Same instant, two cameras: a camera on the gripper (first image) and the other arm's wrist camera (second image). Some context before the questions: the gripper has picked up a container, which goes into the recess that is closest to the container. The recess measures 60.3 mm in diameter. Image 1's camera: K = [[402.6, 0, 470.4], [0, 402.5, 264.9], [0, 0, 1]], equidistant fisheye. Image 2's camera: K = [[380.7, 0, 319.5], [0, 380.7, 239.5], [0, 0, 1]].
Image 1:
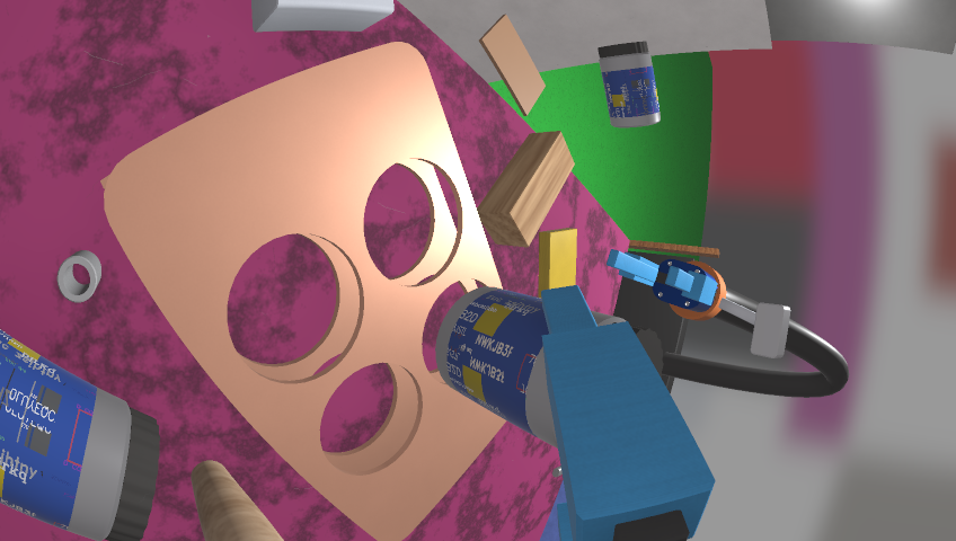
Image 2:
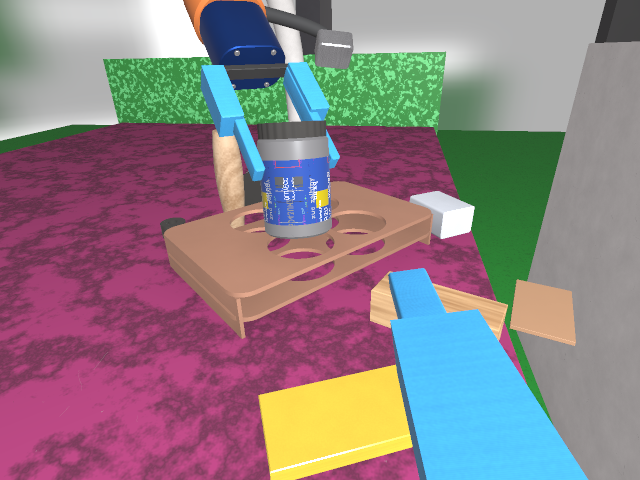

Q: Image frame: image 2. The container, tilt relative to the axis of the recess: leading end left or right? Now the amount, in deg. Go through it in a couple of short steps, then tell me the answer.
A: Leading end at [298, 229]
50 mm back along its center line: [294, 172]
If it were straight, that would be at [296, 174]
The difference has a component of 1.1 px left
At about 1.21 px/mm, that's 1.1 / 1.21 = 0.9 mm
Its back end leans asin(0.9 / 50) = 1° that way, so its leading end points right
So: Right, 1°
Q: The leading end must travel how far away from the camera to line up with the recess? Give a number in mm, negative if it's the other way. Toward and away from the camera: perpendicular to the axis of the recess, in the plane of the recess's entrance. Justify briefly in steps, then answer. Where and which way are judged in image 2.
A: Image 2: leading end at [298, 229], recess at [300, 242]
Image 1: leading end at [479, 340], recess at [463, 333]
Let g be the gap along the axis, d the offset away from image 2's camera, and s the offset to the right in image 2
s ≈ -1.2 mm
In image 2 it looks 11.1 mm out along the axis: 0.89 g + 0.45 d = 11.1
In image 1 it looks 9.3 mm out along the axis: 0.76 g - 0.63 d - 0.18 s = 9.3
Solving: g = 12.3 mm, d = 0.4 mm
So: -0.4
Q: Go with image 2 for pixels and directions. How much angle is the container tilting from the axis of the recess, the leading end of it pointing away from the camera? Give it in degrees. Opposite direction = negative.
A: -9
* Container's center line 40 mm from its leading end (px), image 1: [535, 362]
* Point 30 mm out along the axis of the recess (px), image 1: [507, 346]
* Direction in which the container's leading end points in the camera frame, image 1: [-0.61, -0.12, 0.78]
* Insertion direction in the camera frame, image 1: [-0.74, -0.11, 0.67]
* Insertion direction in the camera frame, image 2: [0.02, 0.90, 0.44]
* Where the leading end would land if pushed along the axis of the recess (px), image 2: [299, 242]
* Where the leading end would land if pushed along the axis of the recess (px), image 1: [463, 335]
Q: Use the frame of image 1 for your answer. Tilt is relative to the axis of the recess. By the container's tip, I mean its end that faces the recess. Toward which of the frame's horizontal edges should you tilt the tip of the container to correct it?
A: Toward the bottom edge
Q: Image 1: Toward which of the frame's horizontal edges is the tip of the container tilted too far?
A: Toward the top edge
